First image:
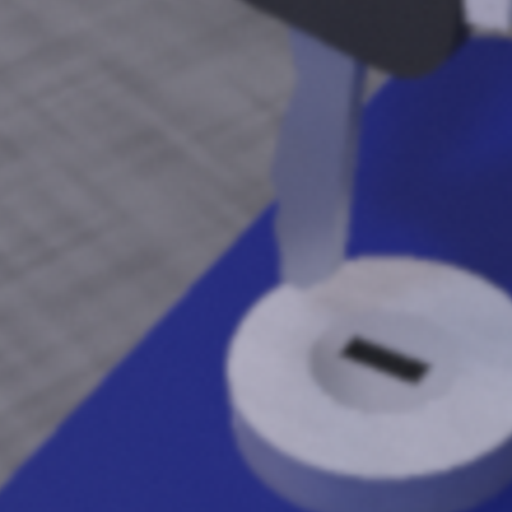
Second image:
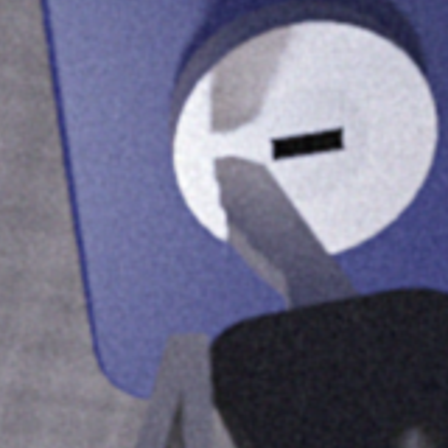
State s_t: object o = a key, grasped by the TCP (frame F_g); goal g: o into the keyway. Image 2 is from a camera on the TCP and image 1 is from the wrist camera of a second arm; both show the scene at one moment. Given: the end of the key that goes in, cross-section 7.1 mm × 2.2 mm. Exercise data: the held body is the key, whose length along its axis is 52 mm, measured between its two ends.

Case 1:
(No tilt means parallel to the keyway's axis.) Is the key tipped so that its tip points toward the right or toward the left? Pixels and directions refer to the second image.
Its tip points toward the left.
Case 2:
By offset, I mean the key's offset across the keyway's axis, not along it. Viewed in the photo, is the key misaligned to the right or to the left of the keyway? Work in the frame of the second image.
Left
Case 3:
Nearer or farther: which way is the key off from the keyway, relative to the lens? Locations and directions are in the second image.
Nearer
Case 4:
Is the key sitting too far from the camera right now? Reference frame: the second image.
No
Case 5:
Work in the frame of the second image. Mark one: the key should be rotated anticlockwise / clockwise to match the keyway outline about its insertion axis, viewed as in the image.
anticlockwise
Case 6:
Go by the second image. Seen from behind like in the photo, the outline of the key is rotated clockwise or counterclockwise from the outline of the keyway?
clockwise
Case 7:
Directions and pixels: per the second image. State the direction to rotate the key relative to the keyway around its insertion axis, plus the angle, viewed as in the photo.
counterclockwise, 4°
